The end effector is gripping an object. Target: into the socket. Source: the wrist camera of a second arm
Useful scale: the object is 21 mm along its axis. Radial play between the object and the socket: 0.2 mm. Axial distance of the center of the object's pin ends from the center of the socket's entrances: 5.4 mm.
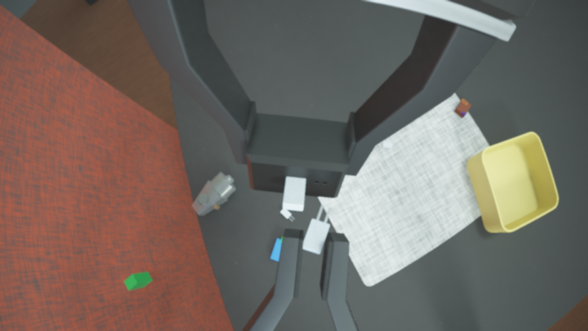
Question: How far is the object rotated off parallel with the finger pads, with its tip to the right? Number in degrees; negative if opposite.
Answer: 15
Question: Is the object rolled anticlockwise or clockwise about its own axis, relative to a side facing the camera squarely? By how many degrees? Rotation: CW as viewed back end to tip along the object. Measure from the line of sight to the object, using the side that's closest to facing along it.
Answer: Can't tell exactly from this view: somewhere between 18° clockwise and 21° anticlockwise. I'd look again from closer, or from another side.
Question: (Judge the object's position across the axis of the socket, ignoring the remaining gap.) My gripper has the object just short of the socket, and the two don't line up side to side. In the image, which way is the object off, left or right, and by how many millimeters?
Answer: Right, 2.8 mm
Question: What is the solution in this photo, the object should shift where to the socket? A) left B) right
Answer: A
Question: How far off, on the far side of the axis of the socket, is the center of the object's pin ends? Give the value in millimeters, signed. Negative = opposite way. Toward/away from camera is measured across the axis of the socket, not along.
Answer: 10.5
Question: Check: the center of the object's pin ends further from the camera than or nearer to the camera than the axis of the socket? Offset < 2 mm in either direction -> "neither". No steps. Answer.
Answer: further
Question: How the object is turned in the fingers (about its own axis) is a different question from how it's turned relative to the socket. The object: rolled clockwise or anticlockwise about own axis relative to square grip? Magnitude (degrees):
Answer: Hard to tell from this view: probably between 11° clockwise and 28° anticlockwise. I'd look again from closer, or from another side.
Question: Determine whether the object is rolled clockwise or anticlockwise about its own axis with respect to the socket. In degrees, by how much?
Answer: Hard to tell from this view: somewhere between 27° clockwise and 11° anticlockwise. I'd look again from closer, or from another side.
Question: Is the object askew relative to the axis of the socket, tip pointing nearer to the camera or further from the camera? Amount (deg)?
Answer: 11° nearer
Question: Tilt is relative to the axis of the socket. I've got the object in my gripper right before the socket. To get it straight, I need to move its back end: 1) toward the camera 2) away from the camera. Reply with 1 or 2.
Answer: 1
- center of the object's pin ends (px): [326, 206]
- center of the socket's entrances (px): [320, 182]
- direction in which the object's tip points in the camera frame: [0.35, -0.85, 0.40]
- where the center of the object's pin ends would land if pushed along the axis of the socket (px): [326, 196]
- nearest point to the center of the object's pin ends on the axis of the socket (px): [320, 193]
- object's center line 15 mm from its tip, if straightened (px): [325, 237]
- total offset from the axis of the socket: 10.9 mm
